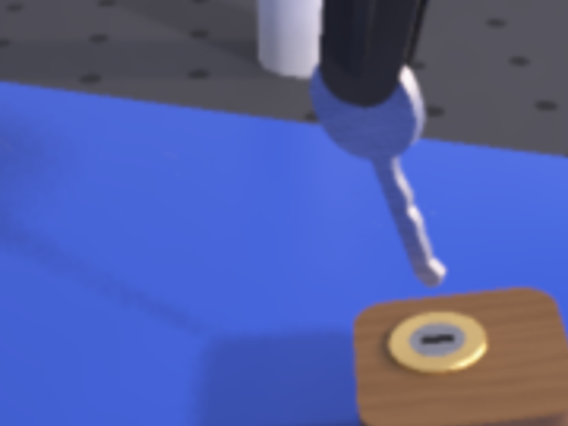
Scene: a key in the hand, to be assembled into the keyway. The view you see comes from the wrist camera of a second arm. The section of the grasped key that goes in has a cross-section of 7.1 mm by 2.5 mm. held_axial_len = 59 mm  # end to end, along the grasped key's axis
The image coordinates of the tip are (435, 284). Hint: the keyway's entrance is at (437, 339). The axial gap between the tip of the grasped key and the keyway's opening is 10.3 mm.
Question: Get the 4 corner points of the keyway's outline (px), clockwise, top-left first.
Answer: (420, 337), (453, 333), (454, 341), (421, 345)

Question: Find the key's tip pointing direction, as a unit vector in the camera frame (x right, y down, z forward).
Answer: [0.32, 0.90, 0.29]

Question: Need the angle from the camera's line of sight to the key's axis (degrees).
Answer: 65°

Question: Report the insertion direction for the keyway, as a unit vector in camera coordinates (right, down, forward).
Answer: [0.06, 0.90, 0.42]

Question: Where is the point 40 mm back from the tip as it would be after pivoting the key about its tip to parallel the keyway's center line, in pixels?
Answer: (422, 129)

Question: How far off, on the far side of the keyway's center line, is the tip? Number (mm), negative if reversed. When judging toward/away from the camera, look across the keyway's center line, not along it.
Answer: 7.2

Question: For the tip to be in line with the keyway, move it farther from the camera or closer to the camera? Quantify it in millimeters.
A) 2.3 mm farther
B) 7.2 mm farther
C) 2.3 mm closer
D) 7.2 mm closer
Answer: D

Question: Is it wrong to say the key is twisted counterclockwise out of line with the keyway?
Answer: Yes

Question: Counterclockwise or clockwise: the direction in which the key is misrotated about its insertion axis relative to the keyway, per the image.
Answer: clockwise

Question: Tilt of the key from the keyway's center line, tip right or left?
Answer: right

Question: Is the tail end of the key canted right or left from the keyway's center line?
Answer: left

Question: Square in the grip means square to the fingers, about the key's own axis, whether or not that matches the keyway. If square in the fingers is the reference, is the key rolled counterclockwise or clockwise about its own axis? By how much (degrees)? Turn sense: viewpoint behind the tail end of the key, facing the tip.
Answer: Can't tell exactly from this view: somewhere between 45° clockwise and 5° clockwise. I'd look again from closer, or from another side.

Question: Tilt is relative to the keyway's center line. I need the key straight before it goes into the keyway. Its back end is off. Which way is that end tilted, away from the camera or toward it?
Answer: Away from the camera.
